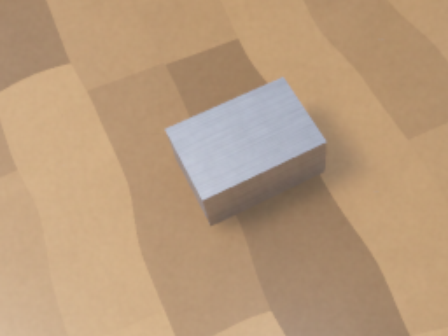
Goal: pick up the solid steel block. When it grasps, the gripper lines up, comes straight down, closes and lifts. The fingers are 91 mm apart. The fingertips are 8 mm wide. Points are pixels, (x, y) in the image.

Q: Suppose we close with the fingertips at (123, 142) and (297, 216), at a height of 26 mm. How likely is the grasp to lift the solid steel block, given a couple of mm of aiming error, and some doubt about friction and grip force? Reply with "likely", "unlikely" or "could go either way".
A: unlikely
